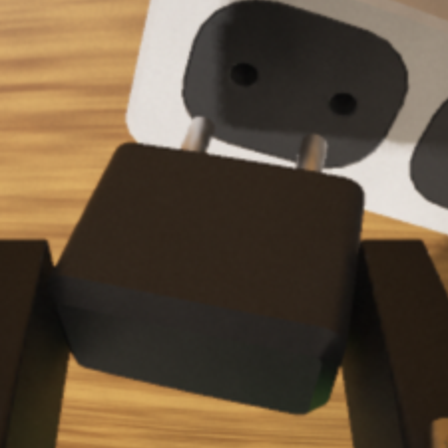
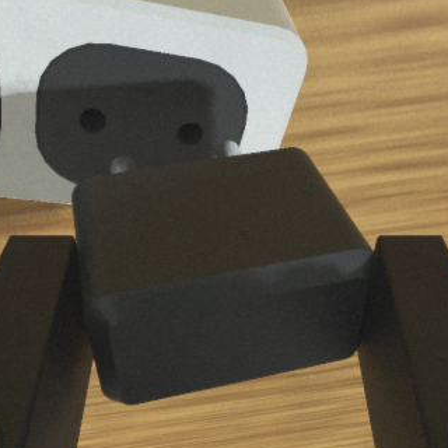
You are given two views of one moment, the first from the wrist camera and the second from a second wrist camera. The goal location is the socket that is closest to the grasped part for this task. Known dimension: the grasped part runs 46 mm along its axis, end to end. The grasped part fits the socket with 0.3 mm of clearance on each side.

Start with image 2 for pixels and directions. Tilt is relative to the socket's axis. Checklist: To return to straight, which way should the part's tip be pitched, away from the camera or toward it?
The tip should be pitched 4° toward the camera.
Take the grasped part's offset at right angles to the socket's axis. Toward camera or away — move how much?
1.5 mm away from the camera.
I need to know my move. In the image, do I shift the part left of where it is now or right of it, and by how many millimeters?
Left of it, 5.7 mm
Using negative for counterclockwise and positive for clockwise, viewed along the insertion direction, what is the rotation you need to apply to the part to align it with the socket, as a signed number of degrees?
+14°
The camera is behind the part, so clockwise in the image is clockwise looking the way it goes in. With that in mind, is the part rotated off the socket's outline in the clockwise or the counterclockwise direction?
It's rotated off in the counterclockwise direction.
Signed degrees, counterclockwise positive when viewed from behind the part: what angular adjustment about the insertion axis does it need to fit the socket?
-14
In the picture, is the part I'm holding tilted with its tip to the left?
Yes
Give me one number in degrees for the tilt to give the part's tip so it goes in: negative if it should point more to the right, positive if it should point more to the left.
-7°
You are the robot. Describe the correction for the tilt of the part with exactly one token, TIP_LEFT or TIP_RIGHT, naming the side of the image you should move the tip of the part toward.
TIP_RIGHT
